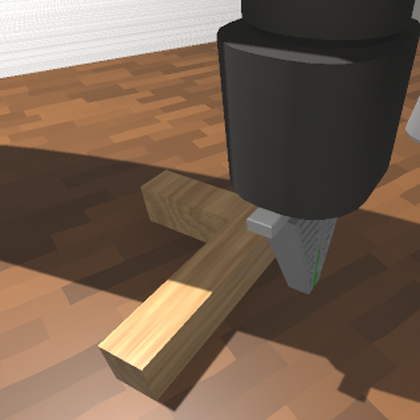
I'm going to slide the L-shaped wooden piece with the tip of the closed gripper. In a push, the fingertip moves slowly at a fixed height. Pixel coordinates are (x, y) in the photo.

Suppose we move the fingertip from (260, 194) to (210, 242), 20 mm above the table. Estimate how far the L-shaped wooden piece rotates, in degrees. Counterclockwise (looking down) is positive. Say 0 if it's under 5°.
0
